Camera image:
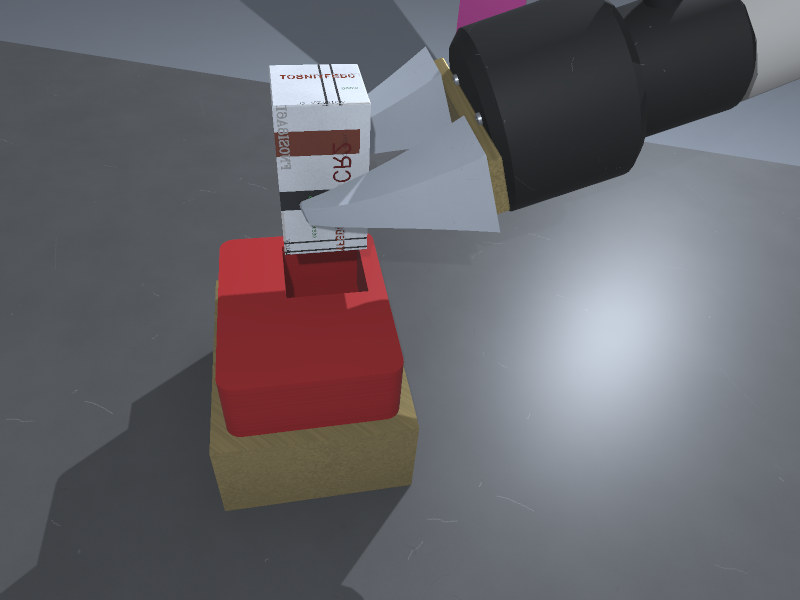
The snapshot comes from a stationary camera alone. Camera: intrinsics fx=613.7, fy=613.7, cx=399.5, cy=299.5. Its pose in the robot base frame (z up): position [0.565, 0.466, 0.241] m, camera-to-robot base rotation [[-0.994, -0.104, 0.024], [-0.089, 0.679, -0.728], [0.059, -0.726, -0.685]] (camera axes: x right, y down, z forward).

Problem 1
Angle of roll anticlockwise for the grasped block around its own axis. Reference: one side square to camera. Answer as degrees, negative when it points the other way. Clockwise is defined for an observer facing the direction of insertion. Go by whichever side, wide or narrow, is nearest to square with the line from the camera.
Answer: +4
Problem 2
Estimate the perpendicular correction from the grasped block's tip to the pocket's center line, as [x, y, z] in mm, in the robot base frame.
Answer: [1.1, -5.2, 0.0]
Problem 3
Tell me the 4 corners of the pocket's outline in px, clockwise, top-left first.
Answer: [281, 246], [357, 241], [368, 291], [286, 298]
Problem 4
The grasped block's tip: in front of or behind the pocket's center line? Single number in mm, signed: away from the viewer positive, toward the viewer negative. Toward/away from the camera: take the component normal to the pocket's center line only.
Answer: -5.3
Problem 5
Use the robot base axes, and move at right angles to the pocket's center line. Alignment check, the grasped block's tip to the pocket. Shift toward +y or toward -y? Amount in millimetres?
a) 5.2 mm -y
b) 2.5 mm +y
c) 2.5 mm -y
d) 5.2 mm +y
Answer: a
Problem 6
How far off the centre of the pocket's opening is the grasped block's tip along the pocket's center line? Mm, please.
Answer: 27.6 mm
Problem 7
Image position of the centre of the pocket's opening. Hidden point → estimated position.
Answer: [323, 268]
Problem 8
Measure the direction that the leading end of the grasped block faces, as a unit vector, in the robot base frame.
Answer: [0.00, 0.00, -1.00]
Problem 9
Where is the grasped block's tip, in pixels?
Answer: [322, 228]
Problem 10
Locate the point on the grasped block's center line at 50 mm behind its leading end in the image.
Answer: [318, 123]
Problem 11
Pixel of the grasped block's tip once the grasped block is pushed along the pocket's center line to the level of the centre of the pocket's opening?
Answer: [324, 275]
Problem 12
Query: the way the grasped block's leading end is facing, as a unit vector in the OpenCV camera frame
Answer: [-0.06, 0.73, 0.68]
